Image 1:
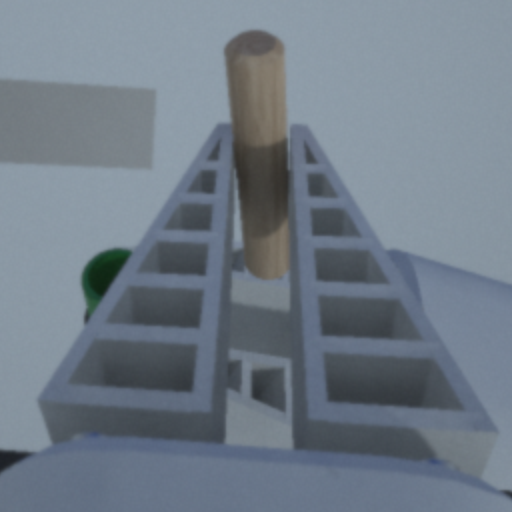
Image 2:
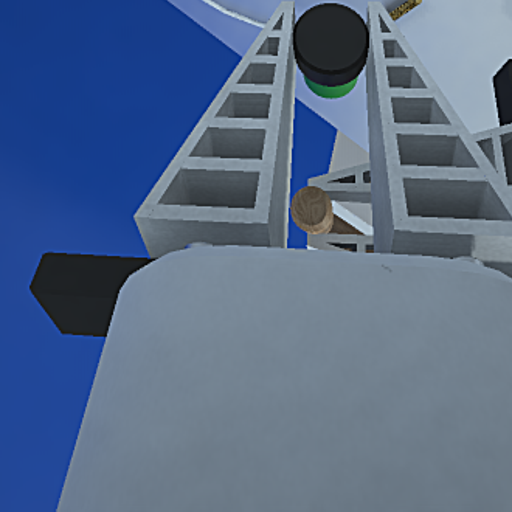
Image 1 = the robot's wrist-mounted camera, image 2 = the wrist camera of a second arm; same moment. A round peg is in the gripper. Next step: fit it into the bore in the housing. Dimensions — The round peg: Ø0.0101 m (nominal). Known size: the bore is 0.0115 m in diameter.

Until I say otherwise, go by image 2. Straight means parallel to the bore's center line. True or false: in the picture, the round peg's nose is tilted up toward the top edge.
False

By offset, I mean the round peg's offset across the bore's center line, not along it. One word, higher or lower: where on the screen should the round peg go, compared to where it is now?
higher

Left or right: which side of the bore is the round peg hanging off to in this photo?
left
